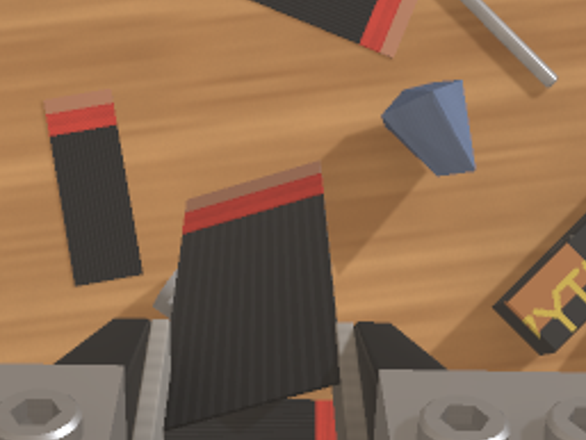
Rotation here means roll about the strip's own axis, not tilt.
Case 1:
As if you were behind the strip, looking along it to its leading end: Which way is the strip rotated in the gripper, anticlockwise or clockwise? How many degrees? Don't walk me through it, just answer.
19 deg anticlockwise
